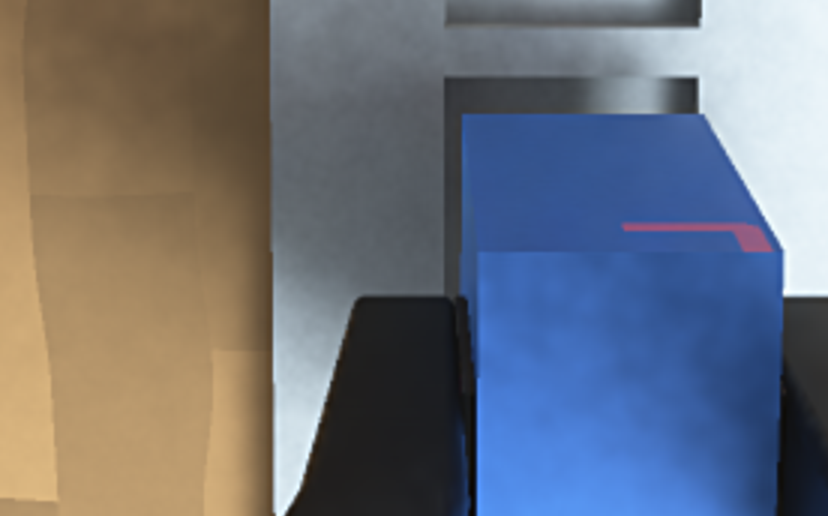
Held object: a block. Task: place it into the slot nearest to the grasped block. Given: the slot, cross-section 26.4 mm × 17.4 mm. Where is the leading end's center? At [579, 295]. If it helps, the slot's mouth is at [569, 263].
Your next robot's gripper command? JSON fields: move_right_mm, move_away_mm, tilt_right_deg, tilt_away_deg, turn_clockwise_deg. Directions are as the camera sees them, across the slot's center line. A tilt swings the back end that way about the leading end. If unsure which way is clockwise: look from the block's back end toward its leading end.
{"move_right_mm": -0.1, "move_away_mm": 0.0, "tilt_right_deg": 0, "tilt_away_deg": 0, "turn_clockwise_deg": 0}
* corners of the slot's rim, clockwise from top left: [444, 77], [699, 77], [689, 443], [443, 443]
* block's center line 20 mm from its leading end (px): [608, 405]
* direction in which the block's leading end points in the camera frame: [0.00, -0.19, 0.98]
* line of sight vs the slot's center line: 18°
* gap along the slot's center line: 7.2 mm
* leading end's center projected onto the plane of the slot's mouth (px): [571, 263]
